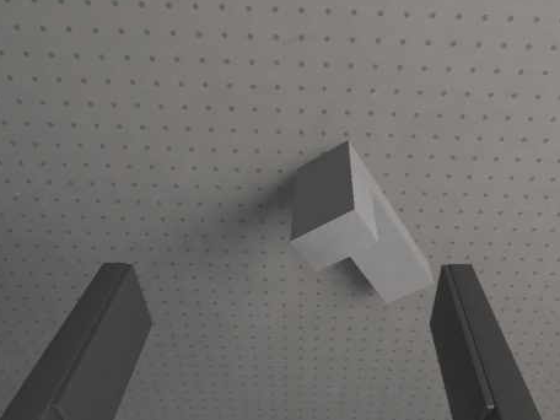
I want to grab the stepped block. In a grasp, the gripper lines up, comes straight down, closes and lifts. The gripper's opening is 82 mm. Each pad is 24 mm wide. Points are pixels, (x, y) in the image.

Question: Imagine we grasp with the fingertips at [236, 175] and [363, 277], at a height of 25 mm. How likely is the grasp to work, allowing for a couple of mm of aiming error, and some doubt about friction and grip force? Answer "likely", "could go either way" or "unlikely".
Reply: could go either way
